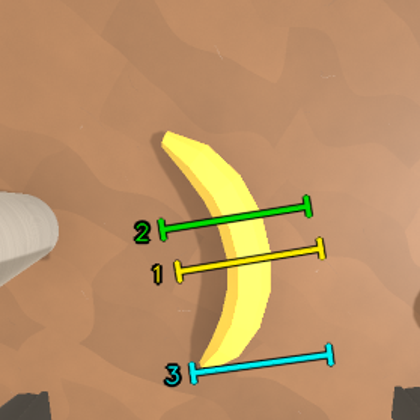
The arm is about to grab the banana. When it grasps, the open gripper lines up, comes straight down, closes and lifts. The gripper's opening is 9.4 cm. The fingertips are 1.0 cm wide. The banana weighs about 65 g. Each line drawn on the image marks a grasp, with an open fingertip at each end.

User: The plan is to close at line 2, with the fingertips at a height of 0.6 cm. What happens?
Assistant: It's held firmly, and lifts cleanly.
